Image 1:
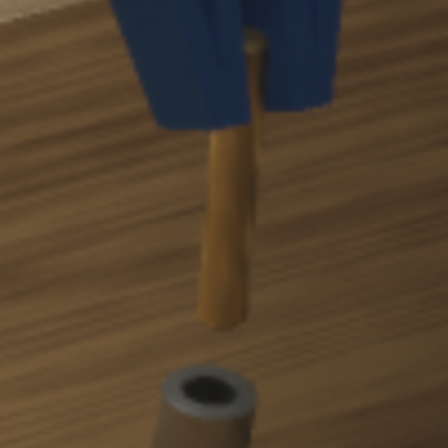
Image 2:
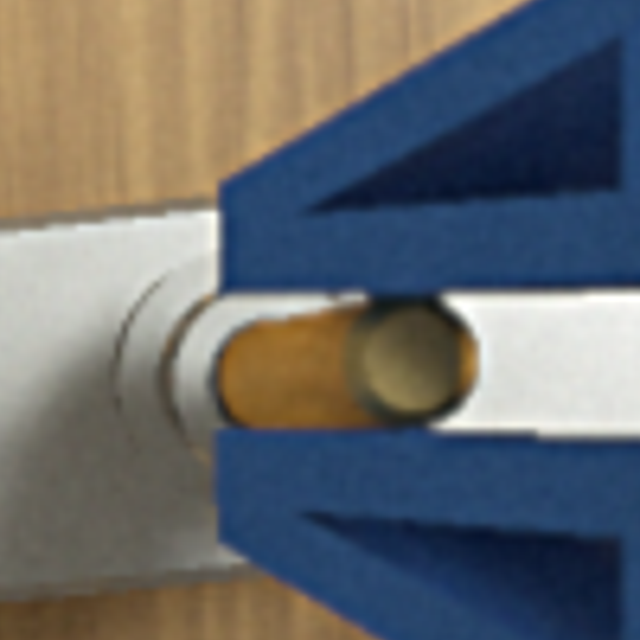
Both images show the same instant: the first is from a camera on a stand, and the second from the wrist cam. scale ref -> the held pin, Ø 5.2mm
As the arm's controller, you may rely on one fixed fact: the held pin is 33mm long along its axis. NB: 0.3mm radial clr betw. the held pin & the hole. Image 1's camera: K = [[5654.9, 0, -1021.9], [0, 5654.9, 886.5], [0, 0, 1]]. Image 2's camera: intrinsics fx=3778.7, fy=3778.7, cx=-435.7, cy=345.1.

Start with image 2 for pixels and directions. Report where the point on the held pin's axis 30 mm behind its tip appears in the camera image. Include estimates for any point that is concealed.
[398, 362]
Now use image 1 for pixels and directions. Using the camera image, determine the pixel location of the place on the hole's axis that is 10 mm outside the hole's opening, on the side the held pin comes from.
[223, 310]
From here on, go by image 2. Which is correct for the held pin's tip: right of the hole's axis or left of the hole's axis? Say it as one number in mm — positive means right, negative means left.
-0.5
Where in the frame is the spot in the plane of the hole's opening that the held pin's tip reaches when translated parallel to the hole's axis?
[263, 374]
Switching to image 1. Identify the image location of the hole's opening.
[210, 389]
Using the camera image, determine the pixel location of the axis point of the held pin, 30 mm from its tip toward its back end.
[241, 64]
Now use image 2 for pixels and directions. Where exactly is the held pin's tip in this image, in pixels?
[273, 376]
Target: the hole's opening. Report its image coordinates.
[273, 382]
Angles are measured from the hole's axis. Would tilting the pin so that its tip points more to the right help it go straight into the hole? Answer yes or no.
yes
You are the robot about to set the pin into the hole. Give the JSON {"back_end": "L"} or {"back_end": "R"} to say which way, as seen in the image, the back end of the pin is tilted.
{"back_end": "R"}
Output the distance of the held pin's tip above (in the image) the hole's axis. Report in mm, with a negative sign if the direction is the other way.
0.4
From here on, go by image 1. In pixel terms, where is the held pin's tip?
[221, 321]
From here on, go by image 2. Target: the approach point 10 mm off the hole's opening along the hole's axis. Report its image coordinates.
[285, 385]
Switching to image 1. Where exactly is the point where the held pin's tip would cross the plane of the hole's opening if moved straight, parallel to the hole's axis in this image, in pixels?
[209, 392]
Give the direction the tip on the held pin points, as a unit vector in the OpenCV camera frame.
[0.06, 0.82, 0.57]
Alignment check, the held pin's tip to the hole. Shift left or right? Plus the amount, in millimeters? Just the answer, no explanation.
0.0 mm
